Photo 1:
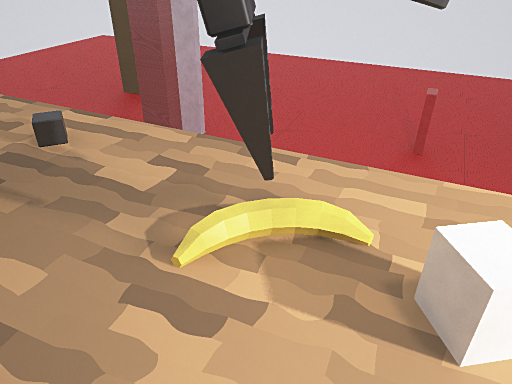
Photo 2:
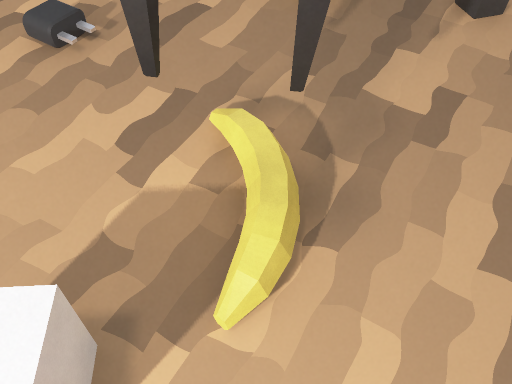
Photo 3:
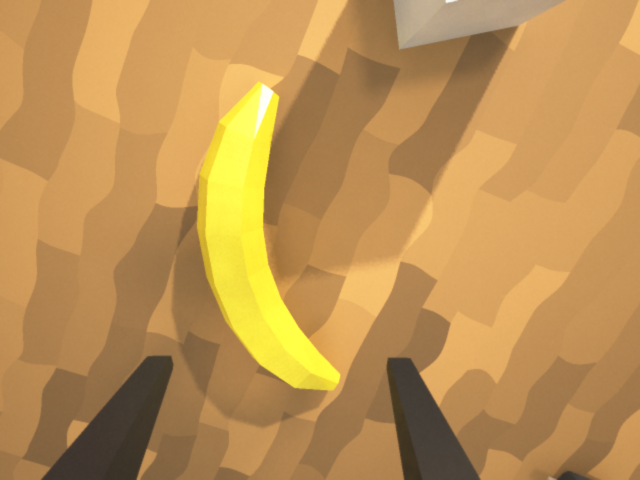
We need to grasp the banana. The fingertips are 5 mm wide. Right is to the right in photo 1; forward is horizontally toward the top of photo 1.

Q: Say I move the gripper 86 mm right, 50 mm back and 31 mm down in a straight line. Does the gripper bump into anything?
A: No
